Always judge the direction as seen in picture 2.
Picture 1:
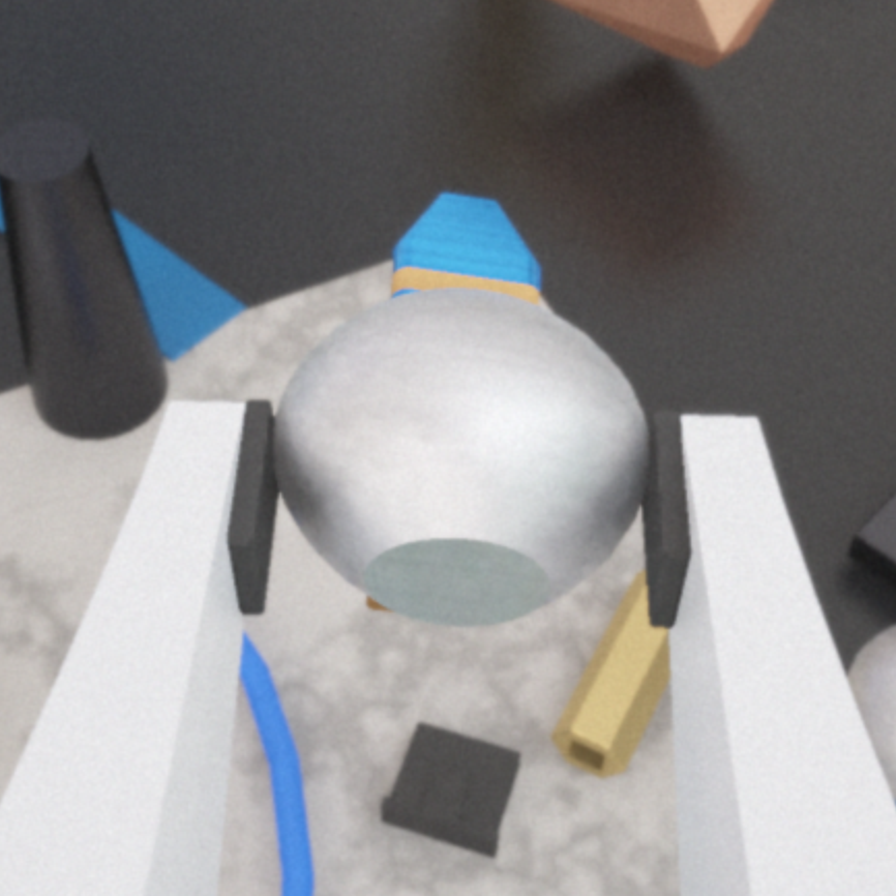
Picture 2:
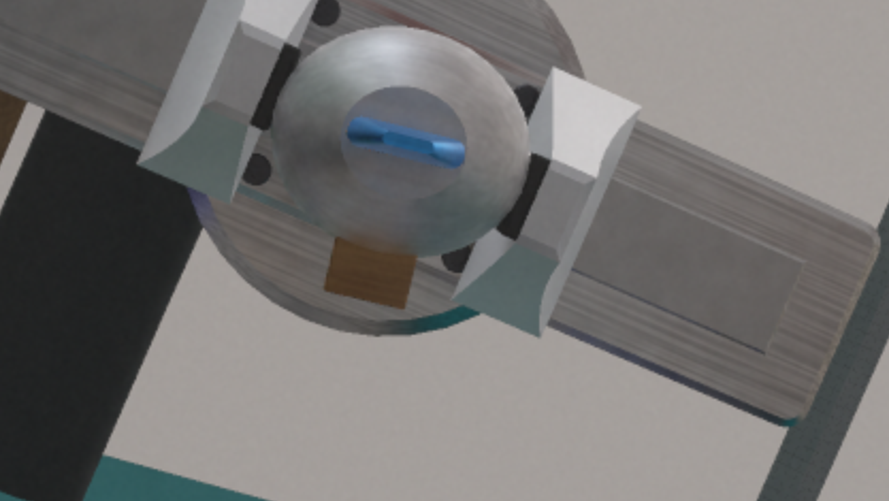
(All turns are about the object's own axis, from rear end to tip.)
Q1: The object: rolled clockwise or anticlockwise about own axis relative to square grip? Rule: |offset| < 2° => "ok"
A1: Anticlockwise
